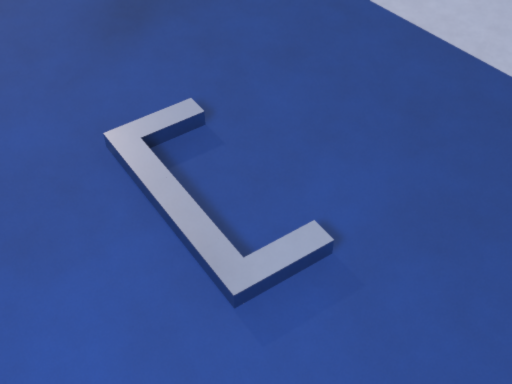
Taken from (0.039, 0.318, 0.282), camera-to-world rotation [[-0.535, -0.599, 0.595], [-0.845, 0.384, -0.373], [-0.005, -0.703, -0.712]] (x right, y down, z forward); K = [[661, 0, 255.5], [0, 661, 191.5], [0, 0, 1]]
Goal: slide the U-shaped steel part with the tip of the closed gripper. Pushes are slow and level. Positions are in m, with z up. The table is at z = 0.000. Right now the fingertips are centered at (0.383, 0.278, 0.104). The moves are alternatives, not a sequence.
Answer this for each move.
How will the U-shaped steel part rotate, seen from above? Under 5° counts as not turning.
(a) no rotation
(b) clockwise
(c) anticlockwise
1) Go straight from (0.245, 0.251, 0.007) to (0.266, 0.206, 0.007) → c
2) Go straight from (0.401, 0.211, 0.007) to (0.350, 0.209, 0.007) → a
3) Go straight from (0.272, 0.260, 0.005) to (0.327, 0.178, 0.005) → b
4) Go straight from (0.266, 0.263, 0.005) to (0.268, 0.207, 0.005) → c
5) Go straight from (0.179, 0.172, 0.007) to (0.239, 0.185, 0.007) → a
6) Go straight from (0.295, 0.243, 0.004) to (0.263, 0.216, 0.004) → c
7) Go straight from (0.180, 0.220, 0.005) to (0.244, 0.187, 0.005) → c
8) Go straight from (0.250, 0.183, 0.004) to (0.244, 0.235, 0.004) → b
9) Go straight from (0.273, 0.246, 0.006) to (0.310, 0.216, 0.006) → b
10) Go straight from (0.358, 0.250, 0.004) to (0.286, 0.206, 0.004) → b
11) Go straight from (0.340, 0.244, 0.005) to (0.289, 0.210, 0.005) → b
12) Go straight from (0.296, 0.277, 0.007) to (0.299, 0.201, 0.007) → b
